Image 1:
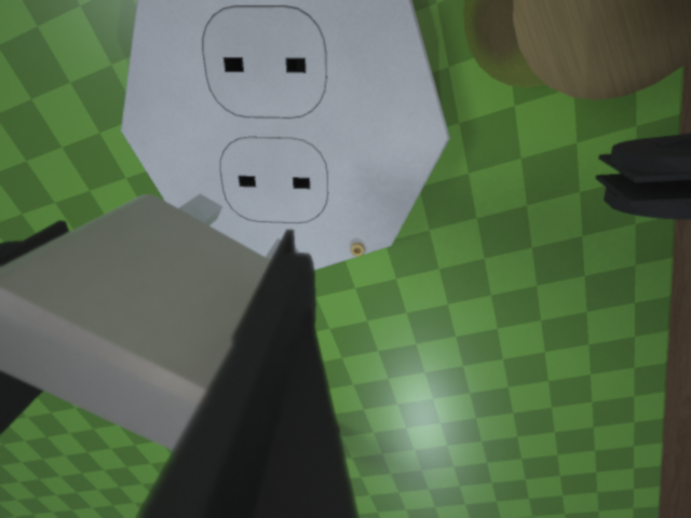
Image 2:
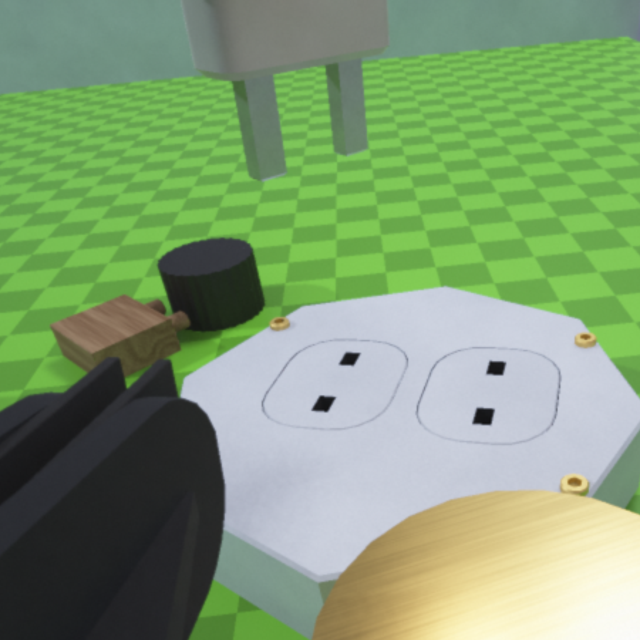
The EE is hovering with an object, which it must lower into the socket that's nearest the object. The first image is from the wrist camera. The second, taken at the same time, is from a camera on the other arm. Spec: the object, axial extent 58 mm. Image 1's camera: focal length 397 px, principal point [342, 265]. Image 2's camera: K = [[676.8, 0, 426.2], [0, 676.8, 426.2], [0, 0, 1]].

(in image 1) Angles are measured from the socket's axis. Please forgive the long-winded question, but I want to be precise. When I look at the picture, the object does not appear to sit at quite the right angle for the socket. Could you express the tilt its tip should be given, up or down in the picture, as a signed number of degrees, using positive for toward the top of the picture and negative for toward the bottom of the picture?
+2°
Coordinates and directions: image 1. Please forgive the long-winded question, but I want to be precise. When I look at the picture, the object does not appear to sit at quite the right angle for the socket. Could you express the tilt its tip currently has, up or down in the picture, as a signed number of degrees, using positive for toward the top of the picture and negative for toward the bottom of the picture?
-2°
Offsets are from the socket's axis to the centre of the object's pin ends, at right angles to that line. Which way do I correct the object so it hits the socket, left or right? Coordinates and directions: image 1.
left
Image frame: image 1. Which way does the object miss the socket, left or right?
right
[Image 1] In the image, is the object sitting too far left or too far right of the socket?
Right
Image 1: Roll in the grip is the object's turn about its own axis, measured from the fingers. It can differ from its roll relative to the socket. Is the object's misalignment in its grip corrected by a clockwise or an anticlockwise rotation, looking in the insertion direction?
Anticlockwise
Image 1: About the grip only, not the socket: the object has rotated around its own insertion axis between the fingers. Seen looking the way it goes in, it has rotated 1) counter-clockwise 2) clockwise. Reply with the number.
2
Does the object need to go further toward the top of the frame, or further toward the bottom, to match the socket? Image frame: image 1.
Further toward the bottom
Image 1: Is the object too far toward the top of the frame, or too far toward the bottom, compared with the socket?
Too far toward the top
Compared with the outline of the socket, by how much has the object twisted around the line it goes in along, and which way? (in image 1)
Clockwise, 30°.
